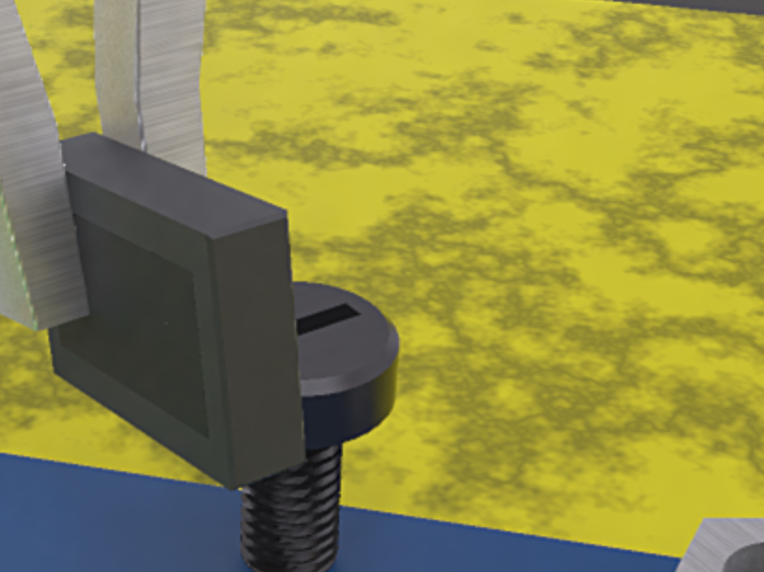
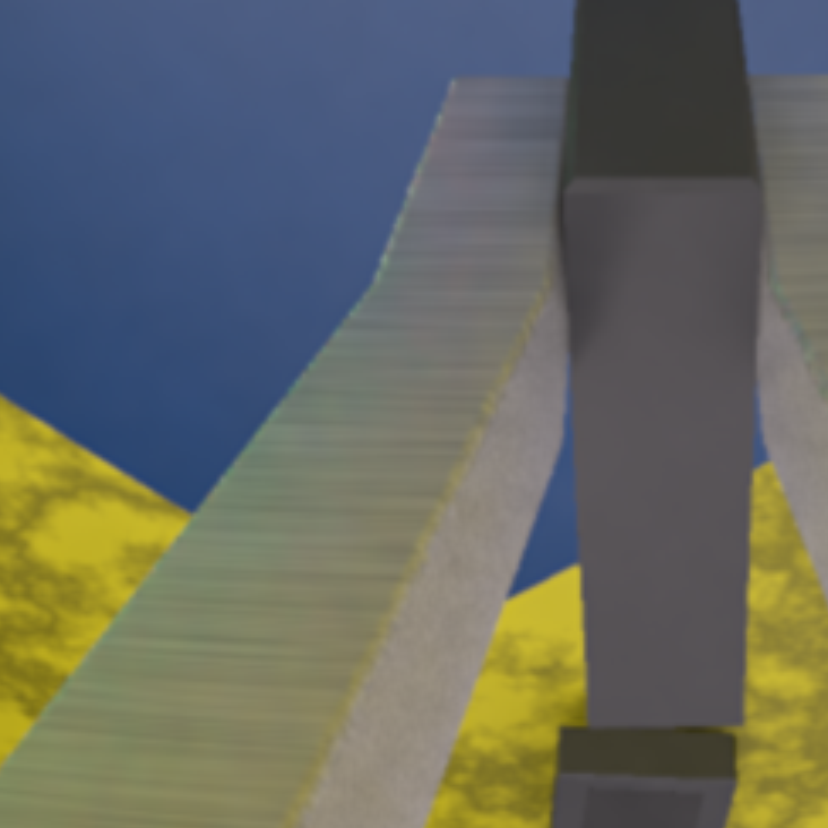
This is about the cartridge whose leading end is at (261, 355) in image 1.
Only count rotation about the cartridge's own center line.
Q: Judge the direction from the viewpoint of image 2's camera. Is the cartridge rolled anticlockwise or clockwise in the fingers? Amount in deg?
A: anticlockwise, 0.6 degrees
